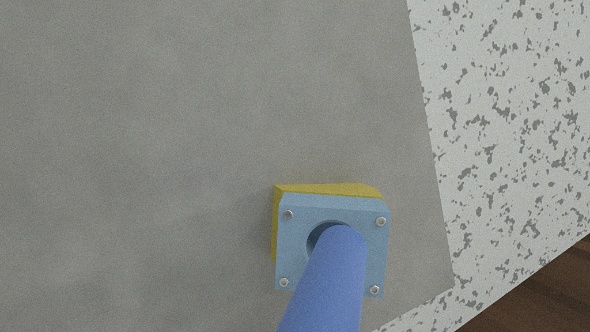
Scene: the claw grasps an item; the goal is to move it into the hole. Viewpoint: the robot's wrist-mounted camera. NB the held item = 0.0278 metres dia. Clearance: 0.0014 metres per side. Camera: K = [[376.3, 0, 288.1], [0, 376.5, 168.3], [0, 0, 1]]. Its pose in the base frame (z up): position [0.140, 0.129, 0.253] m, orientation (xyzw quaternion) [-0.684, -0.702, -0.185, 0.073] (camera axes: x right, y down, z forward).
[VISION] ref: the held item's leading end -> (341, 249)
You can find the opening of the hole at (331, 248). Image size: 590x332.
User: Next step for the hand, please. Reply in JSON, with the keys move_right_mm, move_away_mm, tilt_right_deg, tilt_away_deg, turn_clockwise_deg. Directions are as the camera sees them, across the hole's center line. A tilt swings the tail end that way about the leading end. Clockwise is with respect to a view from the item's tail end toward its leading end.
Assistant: {"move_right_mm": -5.6, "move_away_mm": 4.0, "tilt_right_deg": 9, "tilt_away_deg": 0, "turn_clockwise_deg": 0}

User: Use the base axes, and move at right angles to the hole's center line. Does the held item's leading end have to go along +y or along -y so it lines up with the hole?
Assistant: -y

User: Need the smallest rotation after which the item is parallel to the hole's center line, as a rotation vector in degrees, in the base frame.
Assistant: [-9, -2, -1]

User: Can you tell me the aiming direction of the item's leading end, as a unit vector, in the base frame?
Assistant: [-0.03, 0.57, -0.82]

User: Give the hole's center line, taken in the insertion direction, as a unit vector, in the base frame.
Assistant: [0.00, 0.43, -0.90]
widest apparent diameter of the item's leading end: 51 px
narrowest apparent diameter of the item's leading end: 47 px
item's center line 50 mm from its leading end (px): (329, 292)
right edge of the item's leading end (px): (367, 247)
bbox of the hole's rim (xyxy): [305, 223, 357, 272]
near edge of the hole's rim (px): (328, 223)
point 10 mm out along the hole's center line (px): (332, 254)
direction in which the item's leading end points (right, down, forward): [0.24, -0.17, 0.96]
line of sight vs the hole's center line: 20.3°
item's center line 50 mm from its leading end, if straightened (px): (348, 291)
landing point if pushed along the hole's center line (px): (340, 240)
